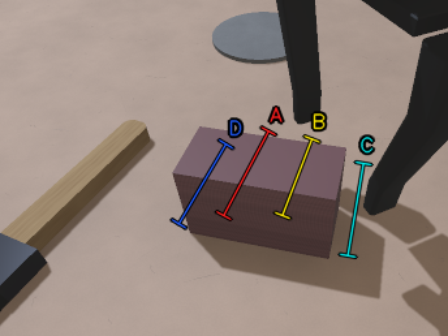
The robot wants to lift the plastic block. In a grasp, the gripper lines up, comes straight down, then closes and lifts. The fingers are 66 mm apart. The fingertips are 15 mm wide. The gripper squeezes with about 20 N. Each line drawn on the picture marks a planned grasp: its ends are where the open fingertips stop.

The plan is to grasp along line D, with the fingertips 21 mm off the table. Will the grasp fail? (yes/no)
no
